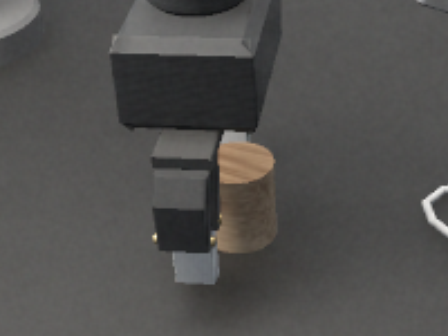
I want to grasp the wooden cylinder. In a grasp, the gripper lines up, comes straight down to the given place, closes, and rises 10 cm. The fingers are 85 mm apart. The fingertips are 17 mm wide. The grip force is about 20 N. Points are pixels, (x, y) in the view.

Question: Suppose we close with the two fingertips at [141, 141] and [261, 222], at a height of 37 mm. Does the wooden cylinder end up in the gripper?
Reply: No
